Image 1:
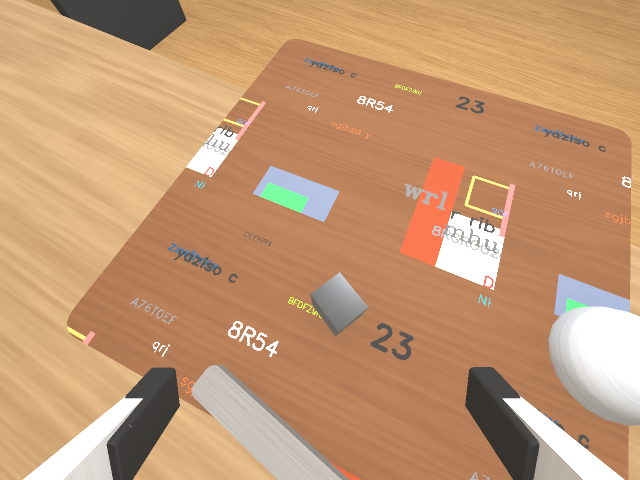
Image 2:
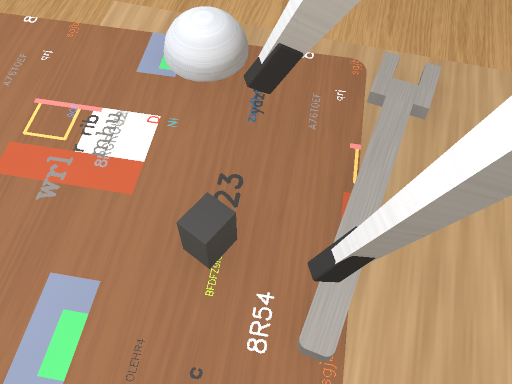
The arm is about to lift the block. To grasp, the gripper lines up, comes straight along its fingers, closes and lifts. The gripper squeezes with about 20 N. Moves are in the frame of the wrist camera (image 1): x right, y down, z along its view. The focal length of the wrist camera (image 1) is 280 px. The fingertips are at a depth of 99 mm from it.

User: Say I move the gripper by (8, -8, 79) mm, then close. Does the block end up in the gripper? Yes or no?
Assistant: Yes

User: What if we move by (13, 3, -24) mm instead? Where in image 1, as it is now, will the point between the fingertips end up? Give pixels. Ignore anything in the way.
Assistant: (371, 445)

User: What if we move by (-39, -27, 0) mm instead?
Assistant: (212, 309)

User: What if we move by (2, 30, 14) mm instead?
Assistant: (326, 443)

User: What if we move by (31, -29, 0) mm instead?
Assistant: (410, 305)

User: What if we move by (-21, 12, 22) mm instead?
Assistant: (273, 388)

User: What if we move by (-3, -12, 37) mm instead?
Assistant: (315, 323)

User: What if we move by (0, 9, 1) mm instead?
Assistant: (322, 410)
